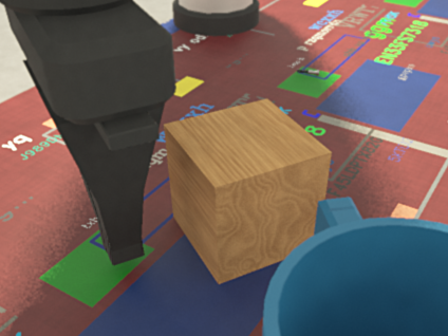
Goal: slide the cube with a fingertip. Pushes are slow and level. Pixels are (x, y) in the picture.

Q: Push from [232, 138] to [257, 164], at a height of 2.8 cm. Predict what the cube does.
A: It slides, and turns clockwise by about 15° (seen from above).
